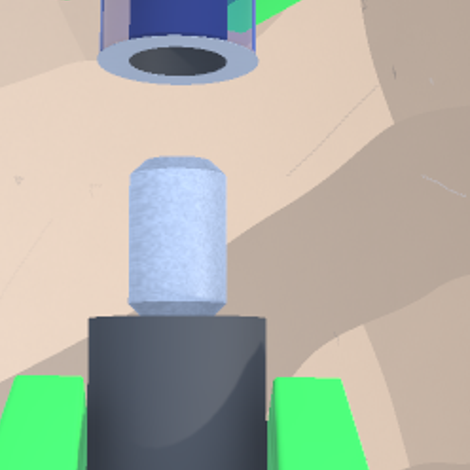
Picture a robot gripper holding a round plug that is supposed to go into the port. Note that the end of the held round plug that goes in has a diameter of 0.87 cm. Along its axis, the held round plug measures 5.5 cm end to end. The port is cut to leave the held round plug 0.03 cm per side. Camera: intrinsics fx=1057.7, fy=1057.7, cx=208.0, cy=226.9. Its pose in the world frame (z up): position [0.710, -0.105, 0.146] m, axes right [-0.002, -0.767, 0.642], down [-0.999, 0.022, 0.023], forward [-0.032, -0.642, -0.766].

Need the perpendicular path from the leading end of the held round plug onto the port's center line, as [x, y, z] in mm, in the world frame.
[-0.4, -1.4, -1.9]

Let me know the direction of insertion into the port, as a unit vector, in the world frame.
[0.98, -0.12, -0.13]

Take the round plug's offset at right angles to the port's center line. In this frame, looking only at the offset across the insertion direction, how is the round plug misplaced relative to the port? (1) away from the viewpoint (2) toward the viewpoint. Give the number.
2

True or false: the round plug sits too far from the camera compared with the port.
False

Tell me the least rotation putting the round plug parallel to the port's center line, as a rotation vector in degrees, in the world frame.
[0, 1, -1]

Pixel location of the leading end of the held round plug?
(177, 162)

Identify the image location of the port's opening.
(177, 61)

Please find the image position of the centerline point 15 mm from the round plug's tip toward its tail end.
(177, 329)

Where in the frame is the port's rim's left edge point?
(128, 61)

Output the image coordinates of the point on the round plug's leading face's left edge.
(144, 162)

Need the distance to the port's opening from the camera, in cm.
10.0 cm

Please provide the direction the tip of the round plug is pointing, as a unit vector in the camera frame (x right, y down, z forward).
[0.00, -0.99, 0.12]
